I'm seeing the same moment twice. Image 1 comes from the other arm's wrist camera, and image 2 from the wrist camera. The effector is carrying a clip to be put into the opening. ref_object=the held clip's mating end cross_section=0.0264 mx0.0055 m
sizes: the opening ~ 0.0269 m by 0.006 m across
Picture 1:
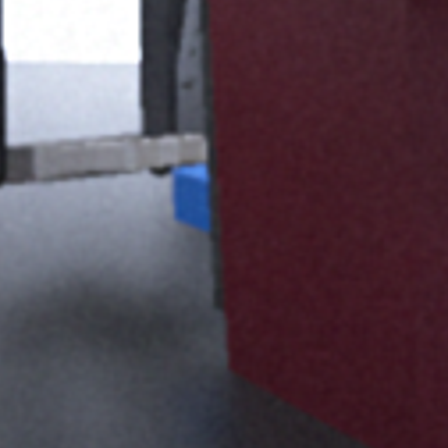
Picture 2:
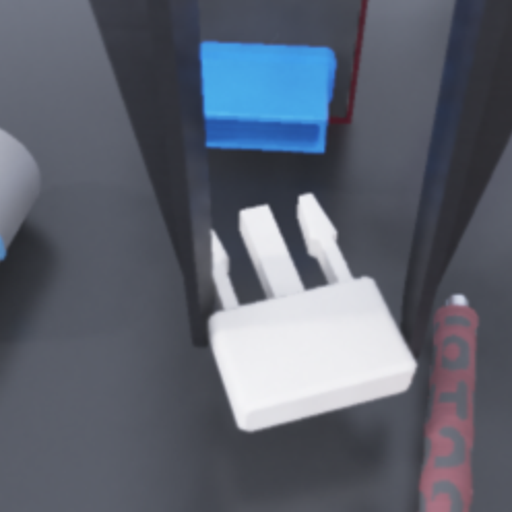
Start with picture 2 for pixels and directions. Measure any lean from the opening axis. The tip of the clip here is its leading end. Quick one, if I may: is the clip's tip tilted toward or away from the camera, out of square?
Toward
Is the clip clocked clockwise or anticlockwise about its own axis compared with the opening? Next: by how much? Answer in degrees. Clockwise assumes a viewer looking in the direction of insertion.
2.1 deg anticlockwise
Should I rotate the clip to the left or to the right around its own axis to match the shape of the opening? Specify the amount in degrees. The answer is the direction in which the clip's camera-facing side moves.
2.1 deg right
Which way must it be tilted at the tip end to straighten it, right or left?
right
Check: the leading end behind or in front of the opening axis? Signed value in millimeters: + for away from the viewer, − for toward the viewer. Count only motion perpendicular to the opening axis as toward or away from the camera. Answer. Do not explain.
-2.3
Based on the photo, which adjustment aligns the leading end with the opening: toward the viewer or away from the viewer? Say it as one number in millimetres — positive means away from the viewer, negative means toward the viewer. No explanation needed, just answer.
2.3
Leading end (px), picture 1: (170, 151)
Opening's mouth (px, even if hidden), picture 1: (251, 184)
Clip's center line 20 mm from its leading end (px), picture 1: (103, 156)
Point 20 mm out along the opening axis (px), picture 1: (201, 171)
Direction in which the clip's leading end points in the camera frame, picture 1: [0.73, -0.13, -0.67]
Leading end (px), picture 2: (253, 216)
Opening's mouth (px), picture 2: (259, 133)
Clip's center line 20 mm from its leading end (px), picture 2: (285, 294)
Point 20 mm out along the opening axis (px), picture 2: (254, 186)
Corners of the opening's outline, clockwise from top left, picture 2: (199, 118), (320, 124), (318, 148), (199, 142)
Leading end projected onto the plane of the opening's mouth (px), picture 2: (261, 124)
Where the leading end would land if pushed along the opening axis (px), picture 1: (247, 171)
